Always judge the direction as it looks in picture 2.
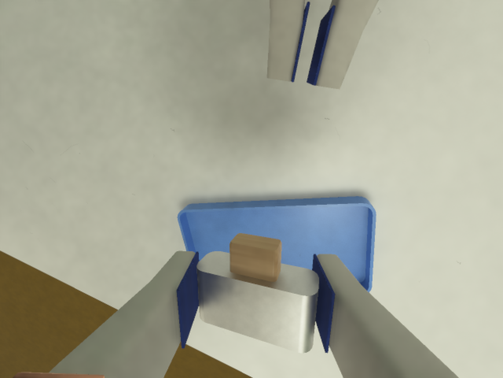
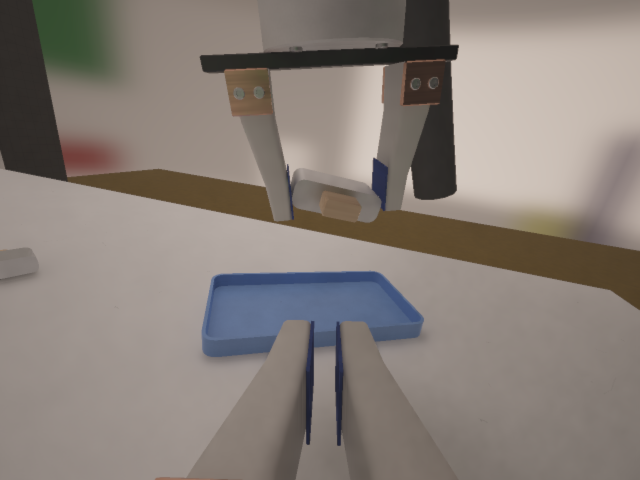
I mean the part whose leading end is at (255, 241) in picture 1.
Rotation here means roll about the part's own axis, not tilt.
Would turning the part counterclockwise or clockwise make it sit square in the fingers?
counterclockwise
